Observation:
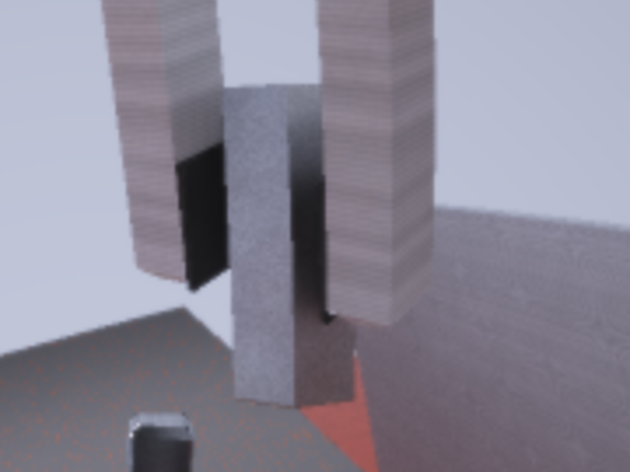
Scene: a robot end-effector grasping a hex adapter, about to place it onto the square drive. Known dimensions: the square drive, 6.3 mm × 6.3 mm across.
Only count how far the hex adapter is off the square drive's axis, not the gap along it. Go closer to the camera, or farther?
Closer.
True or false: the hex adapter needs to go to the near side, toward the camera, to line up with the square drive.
True
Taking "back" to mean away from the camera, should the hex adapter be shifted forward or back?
forward
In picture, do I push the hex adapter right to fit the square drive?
No
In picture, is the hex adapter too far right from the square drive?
Yes
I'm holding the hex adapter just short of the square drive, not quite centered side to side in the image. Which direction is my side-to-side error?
Rightward.
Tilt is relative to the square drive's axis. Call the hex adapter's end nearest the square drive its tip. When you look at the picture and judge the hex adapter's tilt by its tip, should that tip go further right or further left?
The tip should go further left.
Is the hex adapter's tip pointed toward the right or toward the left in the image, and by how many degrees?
Toward the right, 5°
